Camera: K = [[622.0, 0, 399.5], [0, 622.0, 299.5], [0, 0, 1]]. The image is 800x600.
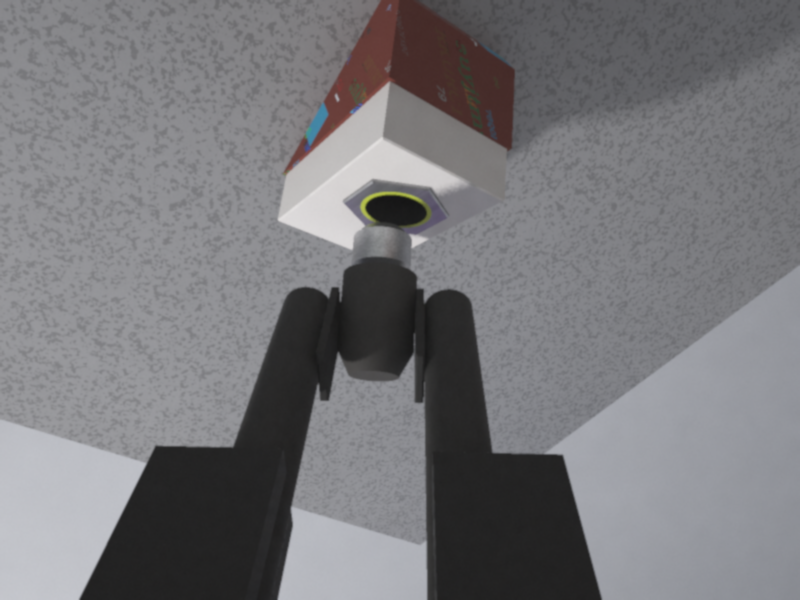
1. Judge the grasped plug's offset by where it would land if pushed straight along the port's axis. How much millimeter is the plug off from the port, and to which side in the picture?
2.9 mm to the left

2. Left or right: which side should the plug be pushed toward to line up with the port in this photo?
right

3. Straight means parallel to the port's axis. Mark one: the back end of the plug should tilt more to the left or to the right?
left

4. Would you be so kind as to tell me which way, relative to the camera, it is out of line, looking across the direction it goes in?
Away from the camera

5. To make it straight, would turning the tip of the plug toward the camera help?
No
